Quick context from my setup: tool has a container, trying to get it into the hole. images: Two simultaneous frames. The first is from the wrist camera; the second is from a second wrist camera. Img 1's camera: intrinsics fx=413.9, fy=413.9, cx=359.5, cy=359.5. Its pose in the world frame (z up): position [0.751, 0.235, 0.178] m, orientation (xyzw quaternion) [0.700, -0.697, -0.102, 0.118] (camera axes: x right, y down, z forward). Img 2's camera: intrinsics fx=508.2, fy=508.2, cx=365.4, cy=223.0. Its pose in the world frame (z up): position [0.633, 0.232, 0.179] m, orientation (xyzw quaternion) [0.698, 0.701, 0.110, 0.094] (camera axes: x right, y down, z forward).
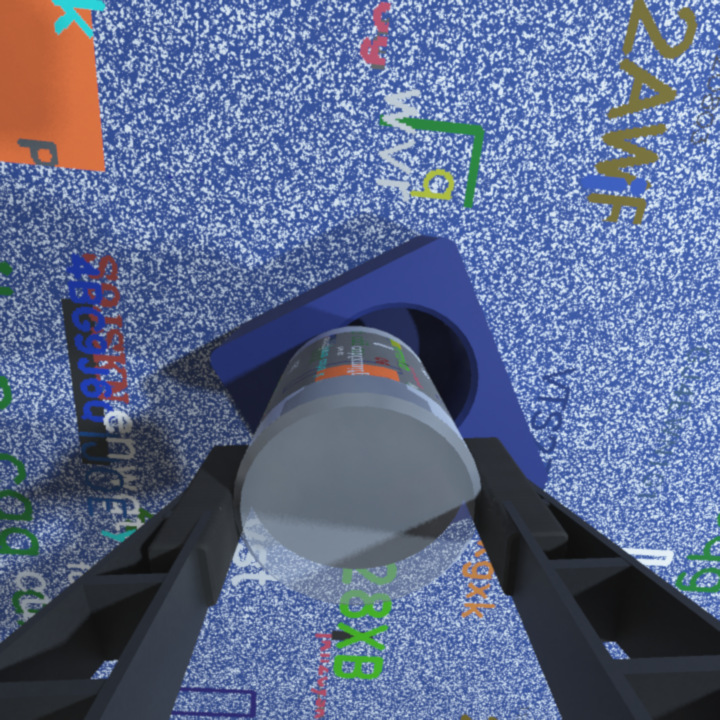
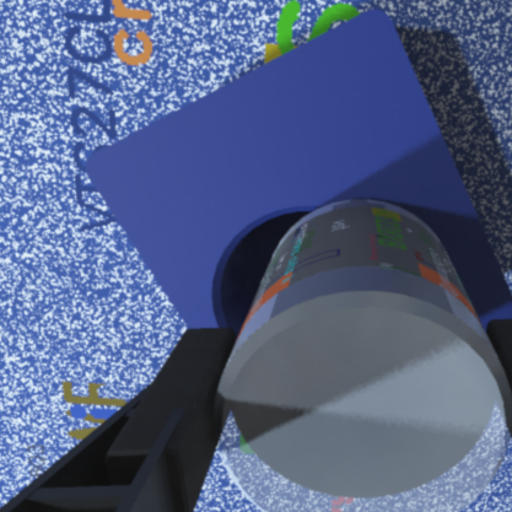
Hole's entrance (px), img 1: [396, 384]
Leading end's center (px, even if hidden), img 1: [355, 398]
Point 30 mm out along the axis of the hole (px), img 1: [407, 422]
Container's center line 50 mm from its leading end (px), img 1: [357, 478]
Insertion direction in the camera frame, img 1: [-0.02, -0.31, 0.95]
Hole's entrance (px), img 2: [311, 301]
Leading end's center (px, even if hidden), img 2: [360, 285]
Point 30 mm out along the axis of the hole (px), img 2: [300, 355]
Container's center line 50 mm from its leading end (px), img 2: [363, 390]
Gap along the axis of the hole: 0 mm
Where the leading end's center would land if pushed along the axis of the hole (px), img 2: [360, 285]
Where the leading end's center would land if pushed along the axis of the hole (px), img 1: [355, 397]

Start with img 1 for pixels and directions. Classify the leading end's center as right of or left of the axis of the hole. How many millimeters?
Left, 15 mm

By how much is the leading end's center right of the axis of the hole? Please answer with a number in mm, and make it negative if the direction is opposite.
-15

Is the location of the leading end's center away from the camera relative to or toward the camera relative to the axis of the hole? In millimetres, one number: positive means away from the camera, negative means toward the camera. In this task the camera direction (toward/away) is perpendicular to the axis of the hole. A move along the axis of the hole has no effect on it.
3

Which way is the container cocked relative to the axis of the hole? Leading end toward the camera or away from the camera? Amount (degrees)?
Away, 1 deg

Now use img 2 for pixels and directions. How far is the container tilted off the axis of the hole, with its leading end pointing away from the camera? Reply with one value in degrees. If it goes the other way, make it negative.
-1

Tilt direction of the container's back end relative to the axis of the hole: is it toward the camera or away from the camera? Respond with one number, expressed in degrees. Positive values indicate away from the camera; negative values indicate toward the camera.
1
